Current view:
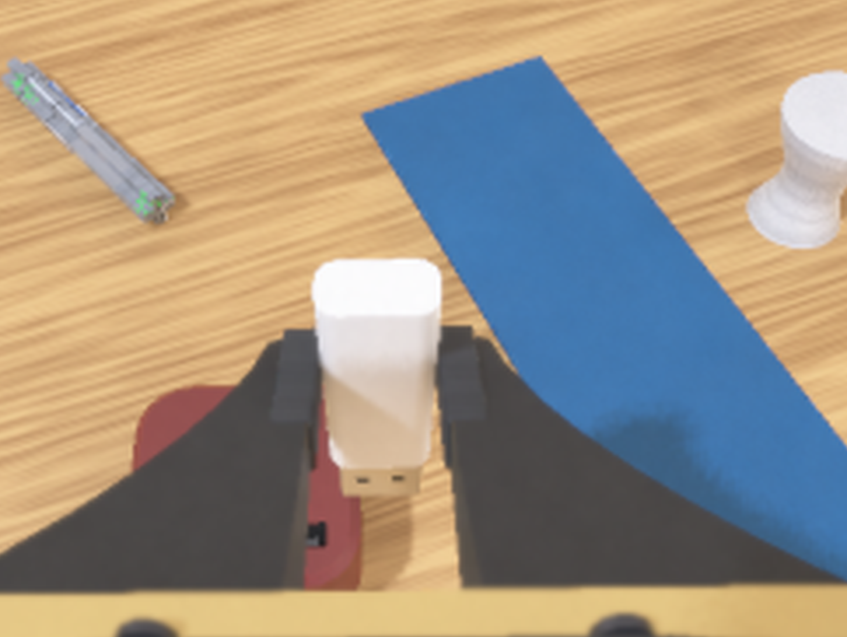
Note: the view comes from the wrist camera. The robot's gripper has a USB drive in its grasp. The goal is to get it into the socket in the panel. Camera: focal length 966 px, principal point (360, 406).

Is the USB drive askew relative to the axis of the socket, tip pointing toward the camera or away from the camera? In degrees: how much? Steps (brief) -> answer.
Tip at (380, 482)
30 mm back along its center line: (378, 379)
If it were straight, that would be at (378, 379)
The difference has a component of 0.0 px toward the camera
At about 6.67 px/mm, that's 0.0 / 6.67 = 0.0 mm
Its tail end leans asin(0.0 / 30) = 0° that way
So: 0°
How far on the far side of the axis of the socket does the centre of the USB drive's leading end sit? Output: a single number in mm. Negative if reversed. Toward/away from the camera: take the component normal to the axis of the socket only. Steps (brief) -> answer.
Tip at (380, 482), socket at (291, 535)
Gap along the axis ≈ 21.6 mm
Pushed straight in, it lands at (381, 537)
Its miss has a component of 12.3 px toward the camera
Scale that way ≈ 5.34 px/mm
Offset = 12.3 / 5.34 = 2.3 mm
So: -2.3
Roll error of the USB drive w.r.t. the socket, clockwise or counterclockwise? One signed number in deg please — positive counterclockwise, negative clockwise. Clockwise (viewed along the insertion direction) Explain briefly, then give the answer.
Across its tip, its midline runs from (341, 483) to (419, 482)
Matched to the socket, that would run from (341, 483) to (419, 481)
So it's rolled about 1° clockwise
So: -1
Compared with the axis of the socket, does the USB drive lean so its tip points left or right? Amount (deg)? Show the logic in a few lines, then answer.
Tip at (380, 482)
30 mm back along its center line: (378, 379)
If it were straight, that would be at (378, 379)
The difference has a component of 0.0 px right
At about 7.82 px/mm, that's 0.0 / 7.82 = 0.0 mm
Its tail end leans asin(0.0 / 30) = 0° that way
So: 0°
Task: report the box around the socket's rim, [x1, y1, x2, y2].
[255, 522, 326, 549]
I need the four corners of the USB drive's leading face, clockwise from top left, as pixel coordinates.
(341, 470), (418, 468), (419, 495), (341, 496)
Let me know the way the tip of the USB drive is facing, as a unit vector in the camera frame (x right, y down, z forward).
[0.02, 0.51, 0.86]
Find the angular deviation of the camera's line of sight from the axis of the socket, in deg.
23
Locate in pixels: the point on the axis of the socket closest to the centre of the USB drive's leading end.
(279, 481)
